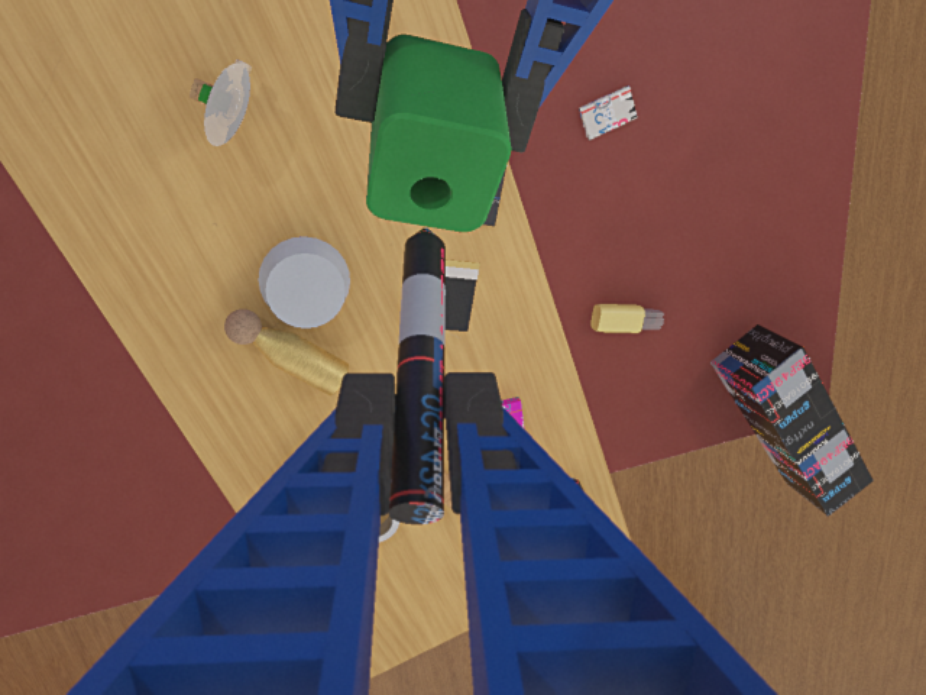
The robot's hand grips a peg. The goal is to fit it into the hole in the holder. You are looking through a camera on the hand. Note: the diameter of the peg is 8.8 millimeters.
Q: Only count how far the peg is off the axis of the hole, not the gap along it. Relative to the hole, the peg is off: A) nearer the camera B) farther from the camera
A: B
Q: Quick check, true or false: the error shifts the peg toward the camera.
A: False
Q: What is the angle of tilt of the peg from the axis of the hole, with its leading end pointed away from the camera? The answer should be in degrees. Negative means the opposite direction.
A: 0.2
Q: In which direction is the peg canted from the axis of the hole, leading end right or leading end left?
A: right
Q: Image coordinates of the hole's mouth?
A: (430, 194)
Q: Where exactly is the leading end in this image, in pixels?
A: (425, 230)
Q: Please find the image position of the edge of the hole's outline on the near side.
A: (430, 178)
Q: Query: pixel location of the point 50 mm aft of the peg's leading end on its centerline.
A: (418, 431)
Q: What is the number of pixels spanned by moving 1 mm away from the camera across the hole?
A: 3.5
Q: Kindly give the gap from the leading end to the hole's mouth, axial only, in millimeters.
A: 8.7 mm
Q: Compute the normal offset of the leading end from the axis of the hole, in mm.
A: 3.0 mm
